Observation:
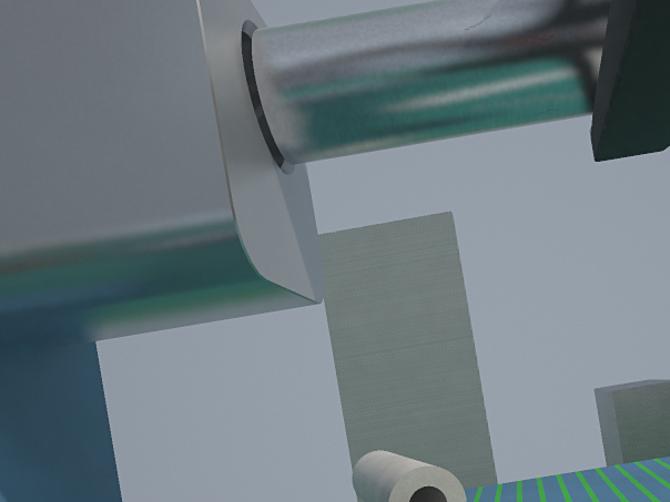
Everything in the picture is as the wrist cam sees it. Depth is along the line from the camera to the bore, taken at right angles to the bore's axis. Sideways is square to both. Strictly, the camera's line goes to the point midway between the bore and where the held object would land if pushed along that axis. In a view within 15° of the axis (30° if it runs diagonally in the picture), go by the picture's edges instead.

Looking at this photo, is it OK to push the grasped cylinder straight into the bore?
Yes. It's lined up and straight, so slide it straight in.
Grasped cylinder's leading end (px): [276, 99]
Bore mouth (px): [270, 100]
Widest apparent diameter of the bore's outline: 141 px
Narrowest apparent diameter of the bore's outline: 30 px
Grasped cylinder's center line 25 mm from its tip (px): [383, 81]
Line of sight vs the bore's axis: 77°
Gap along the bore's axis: 1 mm
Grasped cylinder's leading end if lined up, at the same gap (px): [276, 99]
